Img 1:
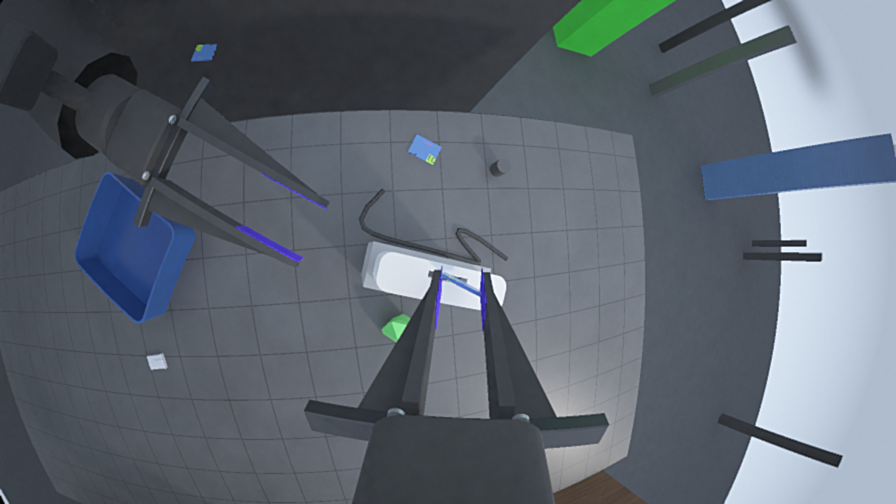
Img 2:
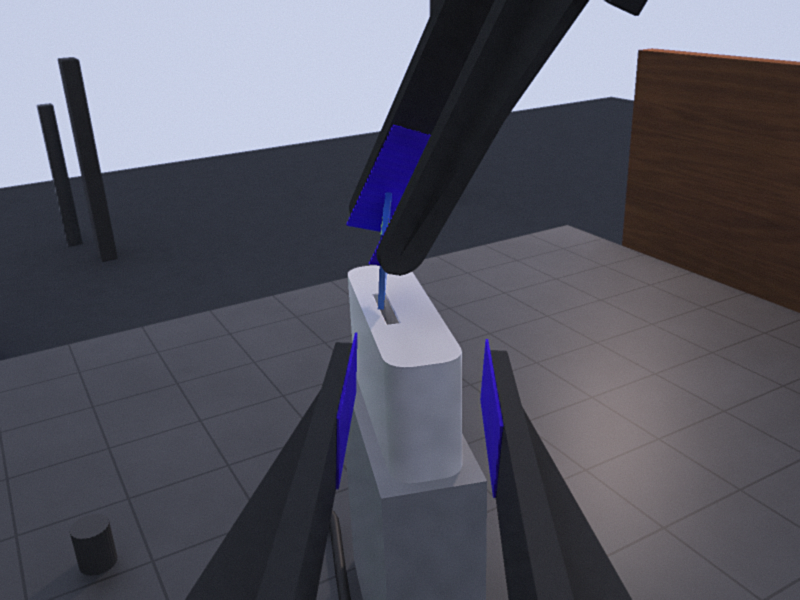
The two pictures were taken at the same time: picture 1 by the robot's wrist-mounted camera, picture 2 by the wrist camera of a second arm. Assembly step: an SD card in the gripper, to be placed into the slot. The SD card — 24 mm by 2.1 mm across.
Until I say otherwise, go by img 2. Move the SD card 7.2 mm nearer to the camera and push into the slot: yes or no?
No. Swing the SD card's back end 4 deg to the left and 18 deg further from the camera, pivoting on its leading end. Twist it 15 deg anticlockwise, as seen from its back end. Then make that move, and push it straight in.
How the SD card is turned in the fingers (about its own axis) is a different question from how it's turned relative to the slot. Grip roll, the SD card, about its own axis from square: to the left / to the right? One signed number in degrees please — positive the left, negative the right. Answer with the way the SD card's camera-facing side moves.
25
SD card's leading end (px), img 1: (460, 281)
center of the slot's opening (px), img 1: (447, 277)
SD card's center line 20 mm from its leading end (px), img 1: (460, 283)
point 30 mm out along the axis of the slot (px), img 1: (463, 283)
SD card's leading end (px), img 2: (383, 287)
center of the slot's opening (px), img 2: (385, 307)
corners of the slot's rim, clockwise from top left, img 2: (373, 294), (384, 293), (399, 322), (387, 324)
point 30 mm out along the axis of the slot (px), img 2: (381, 225)
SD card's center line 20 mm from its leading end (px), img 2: (385, 242)
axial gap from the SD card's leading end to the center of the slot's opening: 4.8 mm
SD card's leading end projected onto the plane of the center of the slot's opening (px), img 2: (383, 299)
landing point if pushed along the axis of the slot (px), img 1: (458, 281)
